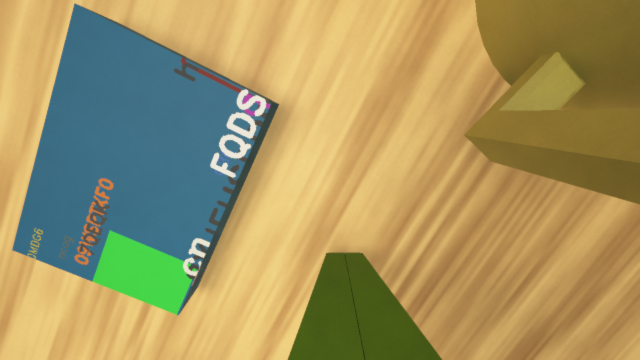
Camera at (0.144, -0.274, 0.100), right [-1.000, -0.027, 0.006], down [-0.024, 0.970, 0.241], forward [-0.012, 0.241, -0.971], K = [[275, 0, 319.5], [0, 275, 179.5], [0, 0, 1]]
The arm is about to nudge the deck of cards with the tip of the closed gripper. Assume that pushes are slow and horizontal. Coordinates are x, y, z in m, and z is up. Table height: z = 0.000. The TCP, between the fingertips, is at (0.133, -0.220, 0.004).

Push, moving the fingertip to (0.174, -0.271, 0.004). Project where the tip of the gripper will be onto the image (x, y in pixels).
(228, 119)

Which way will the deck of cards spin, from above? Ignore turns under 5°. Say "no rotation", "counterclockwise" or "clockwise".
counterclockwise

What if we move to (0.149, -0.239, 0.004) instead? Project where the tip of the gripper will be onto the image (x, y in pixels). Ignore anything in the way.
(302, 210)
